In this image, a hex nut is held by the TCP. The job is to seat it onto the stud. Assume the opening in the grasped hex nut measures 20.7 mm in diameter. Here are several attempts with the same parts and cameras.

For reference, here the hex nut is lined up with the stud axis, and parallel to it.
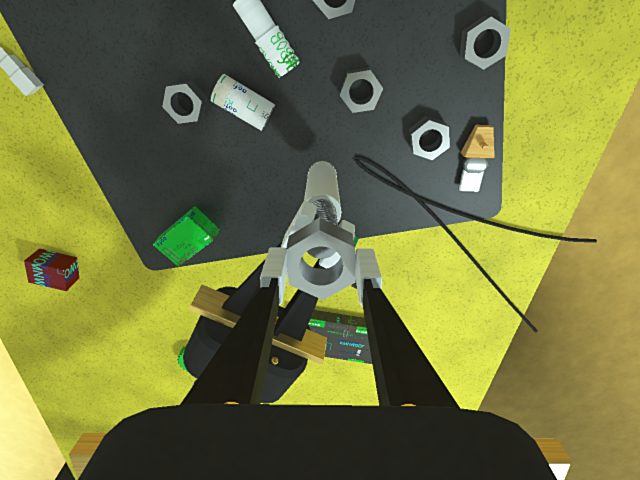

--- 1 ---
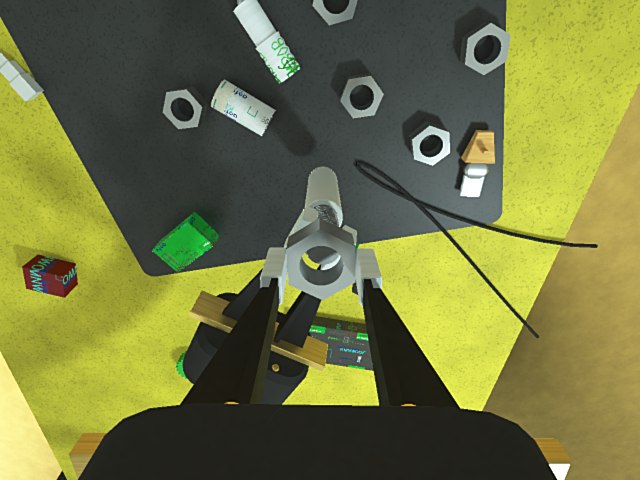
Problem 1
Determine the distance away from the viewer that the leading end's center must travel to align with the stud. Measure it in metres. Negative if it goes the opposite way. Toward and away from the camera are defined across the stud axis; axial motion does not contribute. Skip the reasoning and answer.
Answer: +0.001
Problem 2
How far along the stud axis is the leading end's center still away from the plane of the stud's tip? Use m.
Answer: 0.007 m

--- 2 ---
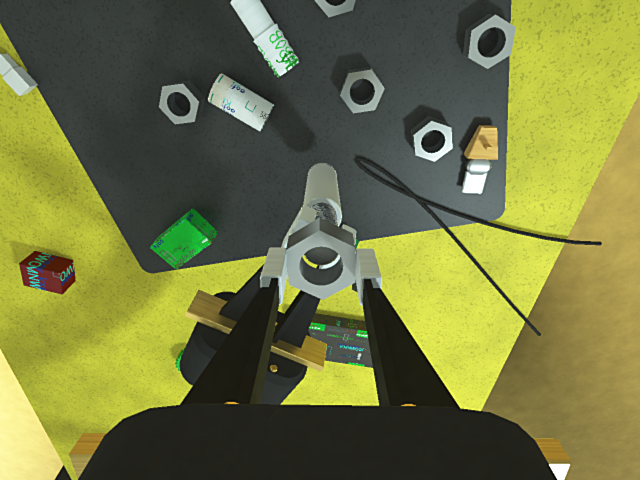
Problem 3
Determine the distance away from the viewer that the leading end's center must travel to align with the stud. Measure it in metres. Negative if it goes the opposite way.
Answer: 0.000
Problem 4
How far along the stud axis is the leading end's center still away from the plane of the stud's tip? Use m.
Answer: 0.002 m

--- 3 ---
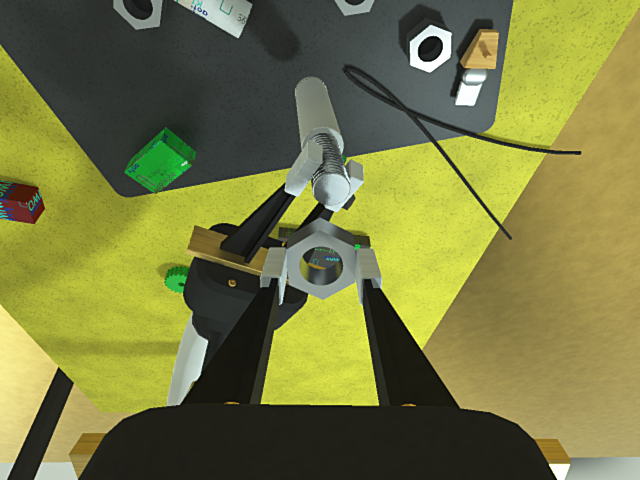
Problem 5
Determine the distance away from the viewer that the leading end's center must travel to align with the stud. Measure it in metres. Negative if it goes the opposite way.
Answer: -0.025
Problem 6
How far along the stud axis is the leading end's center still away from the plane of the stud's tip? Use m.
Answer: 0.016 m

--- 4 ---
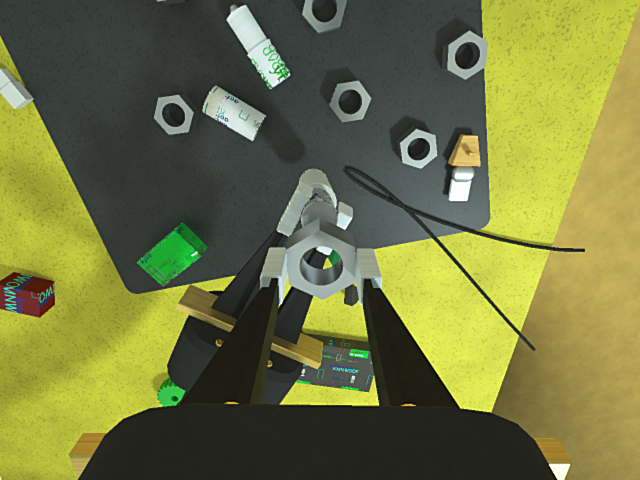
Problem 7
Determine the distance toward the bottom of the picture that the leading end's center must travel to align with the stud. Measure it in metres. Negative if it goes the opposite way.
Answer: -0.015
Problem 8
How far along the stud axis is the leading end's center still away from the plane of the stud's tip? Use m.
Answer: Can't tell exactly from nearly end-on: about 0.000 to 0.013 m. A side view would help.

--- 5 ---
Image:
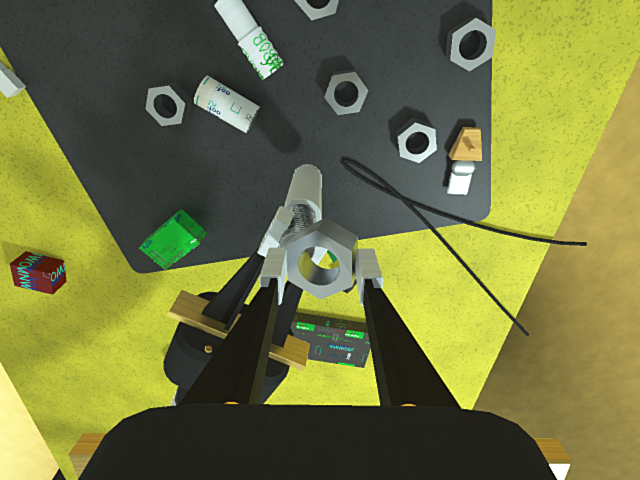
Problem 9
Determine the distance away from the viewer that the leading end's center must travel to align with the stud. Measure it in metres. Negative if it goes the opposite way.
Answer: +0.003
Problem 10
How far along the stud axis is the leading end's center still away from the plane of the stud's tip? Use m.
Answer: 0.005 m

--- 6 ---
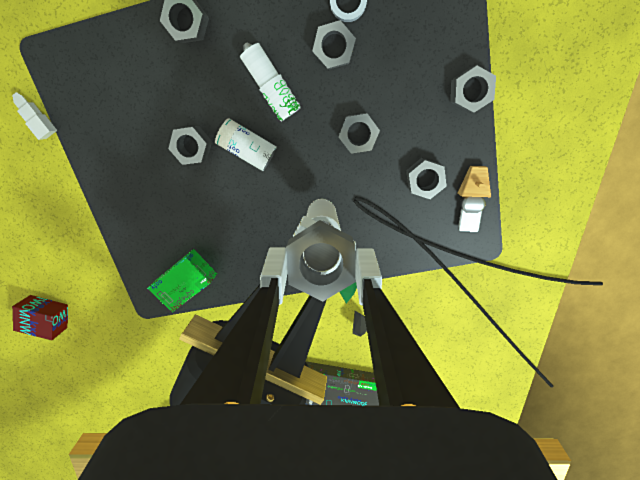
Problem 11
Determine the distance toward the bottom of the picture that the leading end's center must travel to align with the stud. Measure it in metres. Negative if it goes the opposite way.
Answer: 0.000
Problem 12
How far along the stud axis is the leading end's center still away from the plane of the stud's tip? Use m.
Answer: Can't tell exactly from nearly end-on: about 0.000 to 0.007 m. A side view would help.

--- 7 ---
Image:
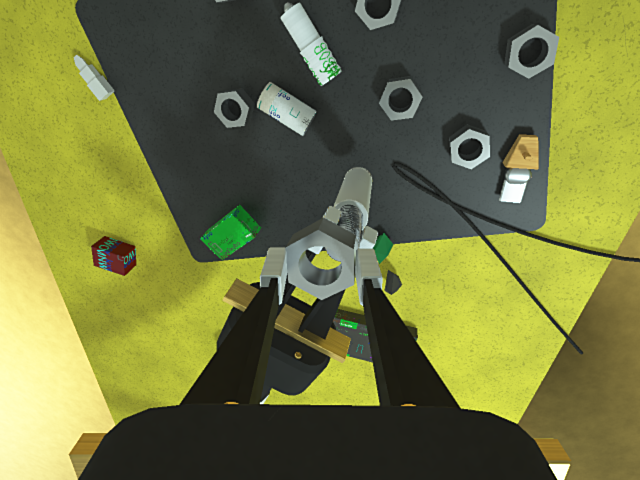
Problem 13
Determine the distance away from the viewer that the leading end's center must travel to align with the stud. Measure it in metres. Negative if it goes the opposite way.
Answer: +0.004
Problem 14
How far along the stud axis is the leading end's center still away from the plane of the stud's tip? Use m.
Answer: 0.020 m
